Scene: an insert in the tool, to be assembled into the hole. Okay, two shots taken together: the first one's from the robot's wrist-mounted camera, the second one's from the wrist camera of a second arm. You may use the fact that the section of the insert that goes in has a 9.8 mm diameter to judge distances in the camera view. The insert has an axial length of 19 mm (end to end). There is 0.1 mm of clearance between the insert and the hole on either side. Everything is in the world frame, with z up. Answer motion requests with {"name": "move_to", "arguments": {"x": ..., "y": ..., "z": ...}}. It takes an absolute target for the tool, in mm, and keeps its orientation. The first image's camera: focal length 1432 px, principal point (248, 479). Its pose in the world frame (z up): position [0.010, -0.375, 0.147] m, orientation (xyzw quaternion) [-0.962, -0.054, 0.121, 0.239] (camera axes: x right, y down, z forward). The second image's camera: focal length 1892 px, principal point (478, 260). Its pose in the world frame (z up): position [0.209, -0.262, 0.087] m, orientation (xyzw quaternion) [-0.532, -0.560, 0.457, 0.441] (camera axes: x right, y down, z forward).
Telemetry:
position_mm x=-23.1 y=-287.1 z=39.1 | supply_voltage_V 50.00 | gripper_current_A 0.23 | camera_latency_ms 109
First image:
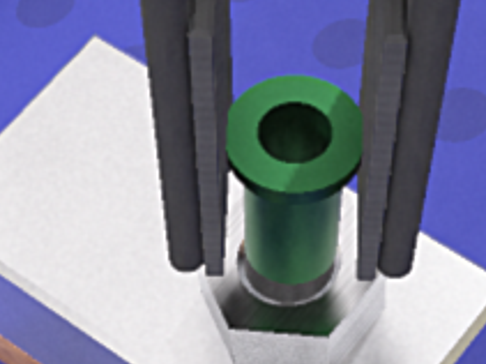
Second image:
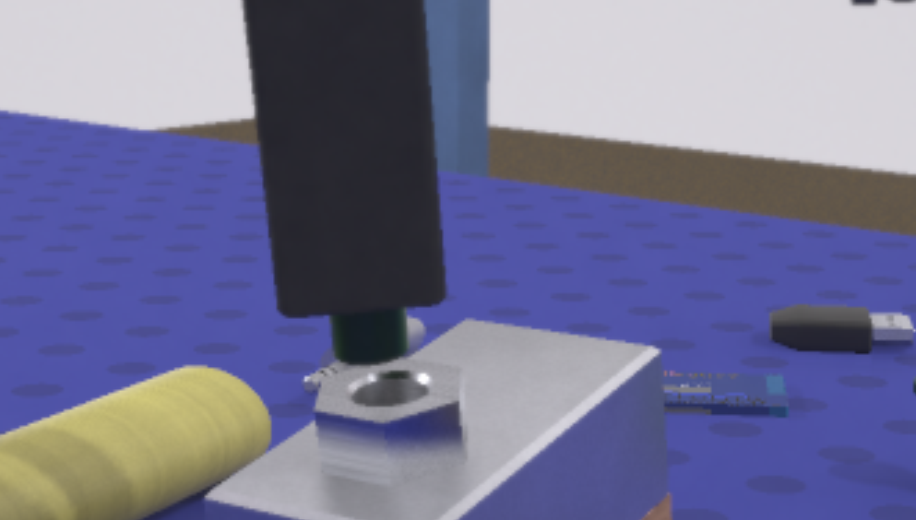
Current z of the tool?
39.1

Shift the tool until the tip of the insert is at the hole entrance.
{"name": "move_to", "arguments": {"x": -24.7, "y": -284.9, "z": 33.5}}
